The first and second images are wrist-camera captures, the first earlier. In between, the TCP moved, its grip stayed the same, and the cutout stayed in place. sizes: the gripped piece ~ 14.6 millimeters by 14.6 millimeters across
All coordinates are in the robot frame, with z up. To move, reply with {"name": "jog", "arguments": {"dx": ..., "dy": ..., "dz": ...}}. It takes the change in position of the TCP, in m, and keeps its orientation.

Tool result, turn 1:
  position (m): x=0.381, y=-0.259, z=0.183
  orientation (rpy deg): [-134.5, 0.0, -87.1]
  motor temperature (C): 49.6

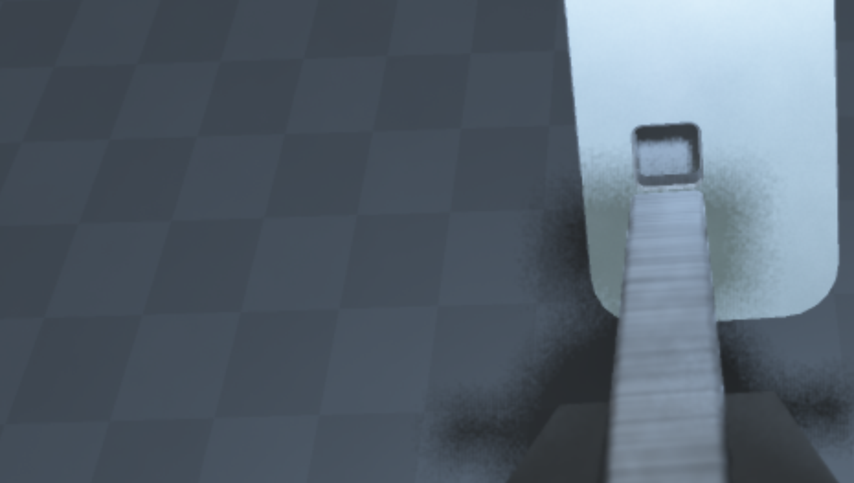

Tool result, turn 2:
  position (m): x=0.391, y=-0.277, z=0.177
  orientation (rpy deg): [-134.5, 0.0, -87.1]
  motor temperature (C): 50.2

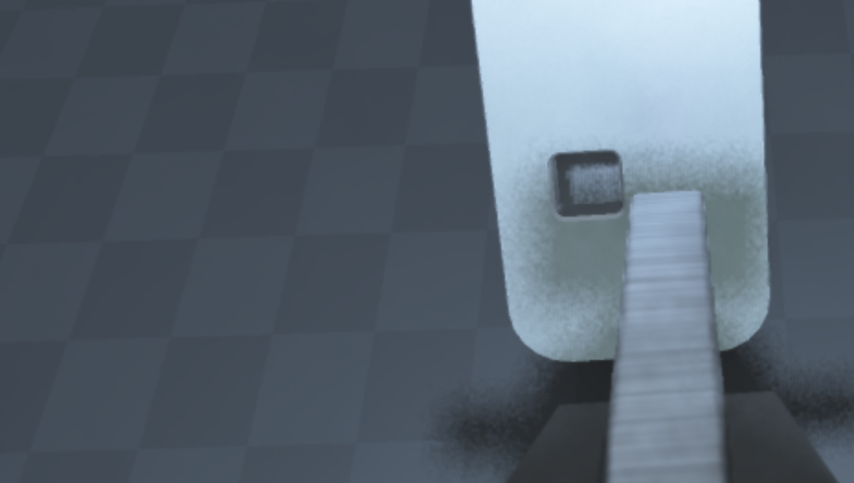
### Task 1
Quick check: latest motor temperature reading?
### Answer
50.2 C

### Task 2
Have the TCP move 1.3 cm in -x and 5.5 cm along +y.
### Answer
{"name": "jog", "arguments": {"dx": -0.013, "dy": 0.055, "dz": 0.000}}

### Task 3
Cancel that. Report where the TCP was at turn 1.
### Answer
x=0.381, y=-0.259, z=0.183
